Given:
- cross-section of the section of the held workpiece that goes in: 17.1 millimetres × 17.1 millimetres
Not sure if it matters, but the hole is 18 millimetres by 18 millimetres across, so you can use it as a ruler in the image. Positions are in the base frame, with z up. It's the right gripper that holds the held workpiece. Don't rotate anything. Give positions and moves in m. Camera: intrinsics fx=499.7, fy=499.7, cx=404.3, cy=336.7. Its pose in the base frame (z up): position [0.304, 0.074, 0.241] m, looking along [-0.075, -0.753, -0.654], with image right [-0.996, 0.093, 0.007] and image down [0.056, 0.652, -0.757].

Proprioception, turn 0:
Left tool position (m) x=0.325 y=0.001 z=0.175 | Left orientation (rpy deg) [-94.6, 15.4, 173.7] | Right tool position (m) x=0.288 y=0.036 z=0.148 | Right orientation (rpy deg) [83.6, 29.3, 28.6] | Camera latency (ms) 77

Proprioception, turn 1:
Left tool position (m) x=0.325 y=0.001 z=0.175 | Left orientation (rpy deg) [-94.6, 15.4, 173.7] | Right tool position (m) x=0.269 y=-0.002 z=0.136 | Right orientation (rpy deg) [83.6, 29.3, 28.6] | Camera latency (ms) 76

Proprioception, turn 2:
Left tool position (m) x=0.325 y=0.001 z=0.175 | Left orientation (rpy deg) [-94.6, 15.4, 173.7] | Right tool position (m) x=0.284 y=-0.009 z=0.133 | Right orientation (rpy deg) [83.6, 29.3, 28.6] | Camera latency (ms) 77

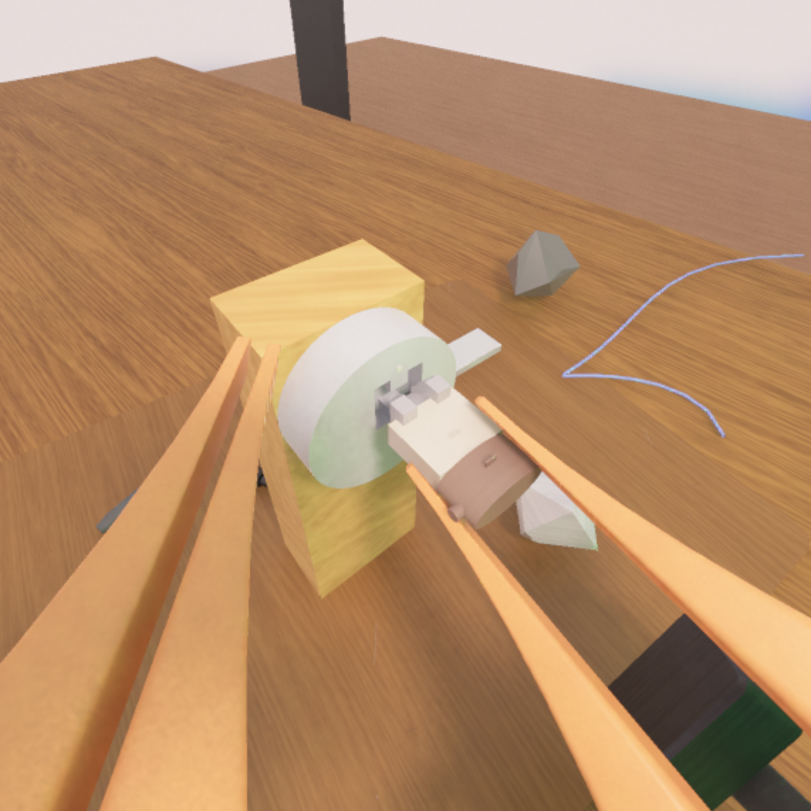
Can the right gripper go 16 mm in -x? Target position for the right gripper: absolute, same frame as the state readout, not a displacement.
x=0.268 y=-0.009 z=0.133
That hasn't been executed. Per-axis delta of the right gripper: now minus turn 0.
x=-0.004 y=-0.045 z=-0.015
